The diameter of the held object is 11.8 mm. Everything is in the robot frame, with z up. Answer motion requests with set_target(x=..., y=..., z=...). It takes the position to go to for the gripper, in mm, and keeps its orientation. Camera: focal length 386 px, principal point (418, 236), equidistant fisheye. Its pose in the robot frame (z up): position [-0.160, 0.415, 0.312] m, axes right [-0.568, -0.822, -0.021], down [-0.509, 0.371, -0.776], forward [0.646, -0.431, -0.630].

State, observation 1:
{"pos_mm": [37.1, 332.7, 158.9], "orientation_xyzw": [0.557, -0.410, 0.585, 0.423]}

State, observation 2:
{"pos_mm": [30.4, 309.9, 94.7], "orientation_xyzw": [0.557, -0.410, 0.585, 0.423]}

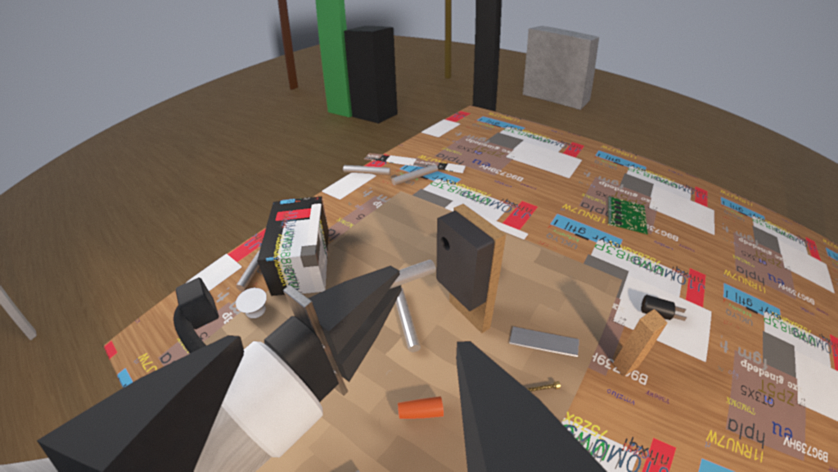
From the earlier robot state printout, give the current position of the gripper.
[30.4, 309.9, 94.7]
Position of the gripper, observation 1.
[37.1, 332.7, 158.9]
